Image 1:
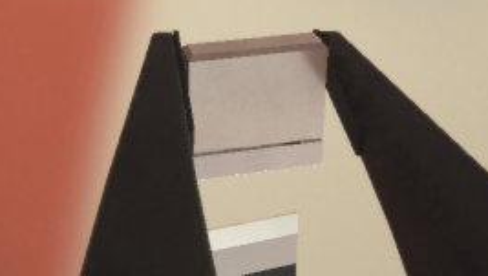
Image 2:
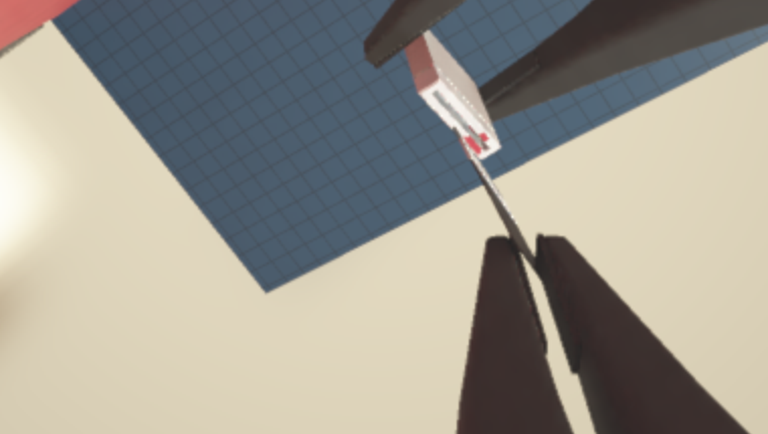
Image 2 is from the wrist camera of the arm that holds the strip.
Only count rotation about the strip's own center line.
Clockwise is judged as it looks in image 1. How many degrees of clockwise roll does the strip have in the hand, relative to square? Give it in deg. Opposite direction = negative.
30

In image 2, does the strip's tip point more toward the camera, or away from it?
away

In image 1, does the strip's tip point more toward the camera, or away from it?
toward

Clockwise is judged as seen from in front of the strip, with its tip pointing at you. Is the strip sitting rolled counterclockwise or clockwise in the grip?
clockwise

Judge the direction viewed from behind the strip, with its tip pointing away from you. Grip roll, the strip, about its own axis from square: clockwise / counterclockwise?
counterclockwise
